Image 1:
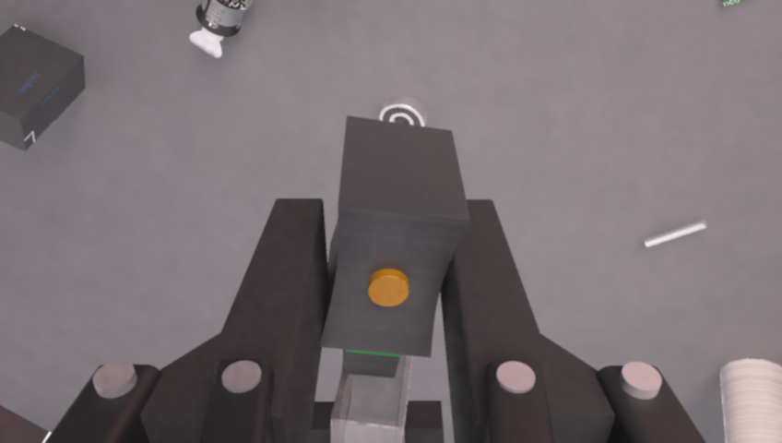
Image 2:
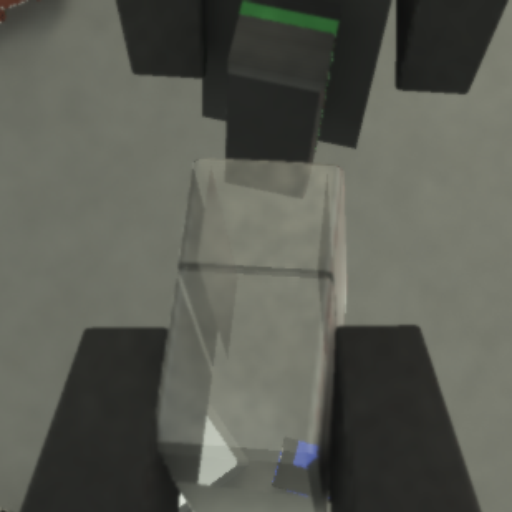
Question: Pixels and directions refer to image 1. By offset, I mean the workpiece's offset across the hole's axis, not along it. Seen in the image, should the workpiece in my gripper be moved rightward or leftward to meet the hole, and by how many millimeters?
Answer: Rightward, 2 mm
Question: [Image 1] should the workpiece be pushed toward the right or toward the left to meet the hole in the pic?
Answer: toward the right
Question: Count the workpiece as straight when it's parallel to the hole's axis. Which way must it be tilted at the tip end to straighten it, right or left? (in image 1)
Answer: right
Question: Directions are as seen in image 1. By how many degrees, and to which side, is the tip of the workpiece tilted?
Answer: 6° to the left
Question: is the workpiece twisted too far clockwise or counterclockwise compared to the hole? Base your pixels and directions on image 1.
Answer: counterclockwise
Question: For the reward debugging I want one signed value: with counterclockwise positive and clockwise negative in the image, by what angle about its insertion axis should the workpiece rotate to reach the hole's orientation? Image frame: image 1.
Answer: -8°
